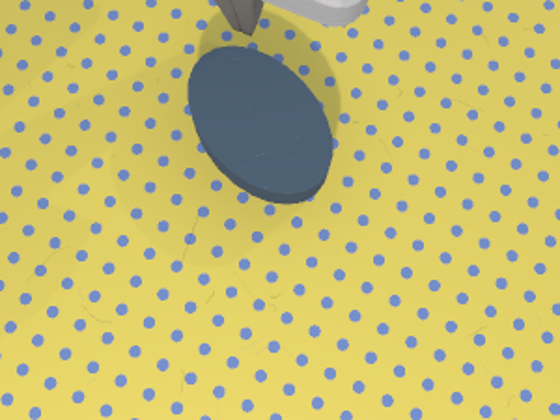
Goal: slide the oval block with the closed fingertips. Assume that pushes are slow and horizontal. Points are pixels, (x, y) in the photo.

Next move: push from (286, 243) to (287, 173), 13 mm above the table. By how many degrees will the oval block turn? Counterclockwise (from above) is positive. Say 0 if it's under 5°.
9
